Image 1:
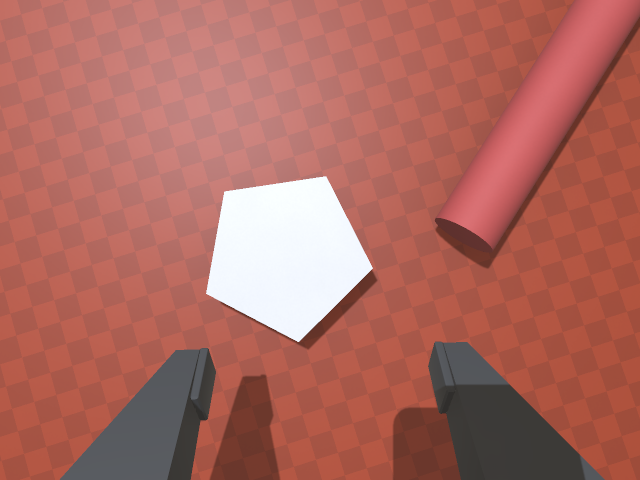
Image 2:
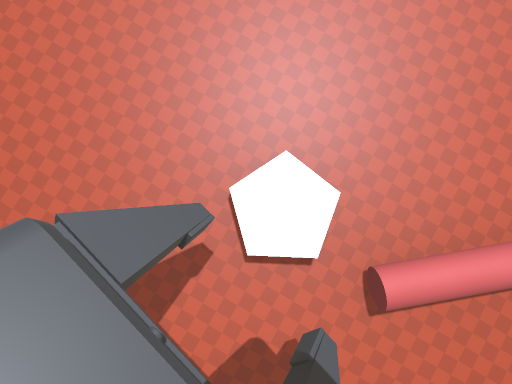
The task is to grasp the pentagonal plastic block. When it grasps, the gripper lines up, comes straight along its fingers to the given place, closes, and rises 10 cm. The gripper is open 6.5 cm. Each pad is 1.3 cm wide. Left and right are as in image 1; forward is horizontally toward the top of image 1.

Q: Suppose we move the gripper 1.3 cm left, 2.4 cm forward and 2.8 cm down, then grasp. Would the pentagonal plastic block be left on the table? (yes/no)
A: yes

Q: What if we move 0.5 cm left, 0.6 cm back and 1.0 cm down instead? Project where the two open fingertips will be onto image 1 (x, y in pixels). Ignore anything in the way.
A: (206, 371) and (408, 366)

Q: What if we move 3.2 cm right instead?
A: (320, 359) and (537, 353)

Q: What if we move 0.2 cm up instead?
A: (210, 361) and (432, 354)

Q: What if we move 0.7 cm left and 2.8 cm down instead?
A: (213, 342) and (392, 337)

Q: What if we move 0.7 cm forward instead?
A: (213, 335) and (430, 329)

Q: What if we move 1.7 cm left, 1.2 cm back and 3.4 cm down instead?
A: (190, 370) and (363, 366)

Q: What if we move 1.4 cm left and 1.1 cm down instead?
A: (178, 352) and (379, 346)
